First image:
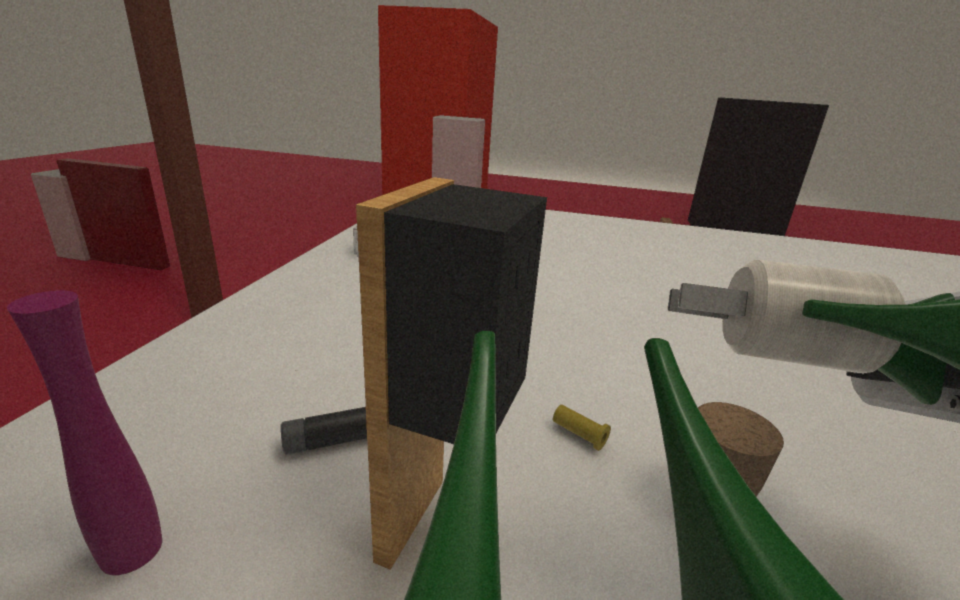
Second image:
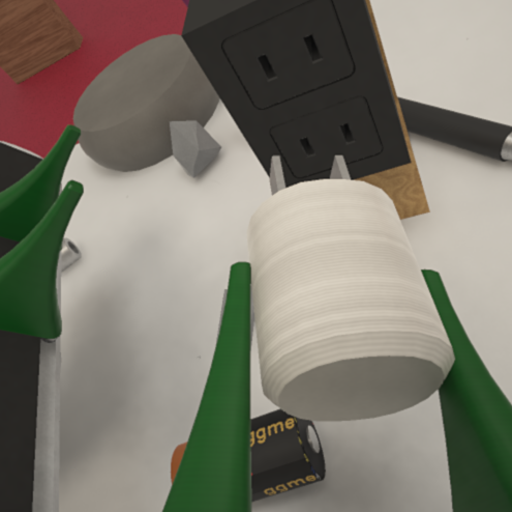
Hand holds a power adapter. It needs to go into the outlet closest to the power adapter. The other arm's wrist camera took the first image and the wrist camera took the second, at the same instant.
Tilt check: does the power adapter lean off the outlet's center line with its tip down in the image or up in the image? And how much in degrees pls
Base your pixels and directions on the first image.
2.9 degrees down
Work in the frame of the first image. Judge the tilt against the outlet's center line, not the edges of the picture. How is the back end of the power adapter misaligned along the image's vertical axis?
Tilted up
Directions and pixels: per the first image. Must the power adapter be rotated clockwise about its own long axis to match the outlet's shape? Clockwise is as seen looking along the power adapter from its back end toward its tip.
No
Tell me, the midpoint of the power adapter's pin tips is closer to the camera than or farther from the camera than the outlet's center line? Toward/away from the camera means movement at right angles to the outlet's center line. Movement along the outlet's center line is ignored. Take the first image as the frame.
Farther
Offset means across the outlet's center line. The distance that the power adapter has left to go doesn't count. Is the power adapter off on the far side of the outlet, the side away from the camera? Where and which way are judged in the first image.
Yes
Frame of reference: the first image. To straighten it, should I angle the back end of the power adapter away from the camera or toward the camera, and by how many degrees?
Toward the camera, 6.5 degrees
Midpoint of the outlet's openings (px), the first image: (523, 271)
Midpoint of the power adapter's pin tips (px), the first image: (673, 297)
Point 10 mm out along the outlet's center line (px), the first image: (557, 277)
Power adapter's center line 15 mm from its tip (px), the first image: (734, 305)
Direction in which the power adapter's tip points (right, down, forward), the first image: [-0.97, -0.14, 0.19]
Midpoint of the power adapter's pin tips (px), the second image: (305, 166)
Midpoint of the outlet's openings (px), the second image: (289, 58)
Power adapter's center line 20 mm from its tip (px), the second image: (322, 240)
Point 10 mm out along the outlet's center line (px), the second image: (290, 80)
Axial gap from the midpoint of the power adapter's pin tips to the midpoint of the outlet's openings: 41.2 mm
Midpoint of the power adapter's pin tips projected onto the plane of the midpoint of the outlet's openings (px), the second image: (298, 56)
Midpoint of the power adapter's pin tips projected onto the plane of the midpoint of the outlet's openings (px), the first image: (525, 269)
